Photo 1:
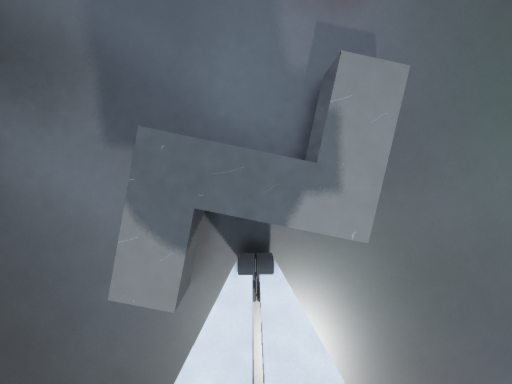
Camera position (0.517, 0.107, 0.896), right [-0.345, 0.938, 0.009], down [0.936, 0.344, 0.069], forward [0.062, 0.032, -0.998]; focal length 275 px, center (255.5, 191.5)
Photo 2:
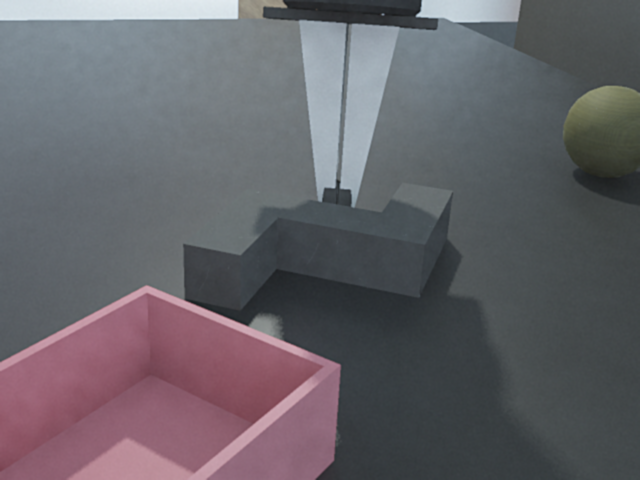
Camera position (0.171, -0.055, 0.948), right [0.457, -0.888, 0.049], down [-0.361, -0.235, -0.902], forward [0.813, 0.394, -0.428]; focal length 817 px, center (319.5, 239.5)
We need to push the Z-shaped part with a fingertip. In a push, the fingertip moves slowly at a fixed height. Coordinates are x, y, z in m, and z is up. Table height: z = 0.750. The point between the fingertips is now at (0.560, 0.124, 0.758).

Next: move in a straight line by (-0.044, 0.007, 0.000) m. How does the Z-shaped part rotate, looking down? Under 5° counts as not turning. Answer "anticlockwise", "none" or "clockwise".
anticlockwise
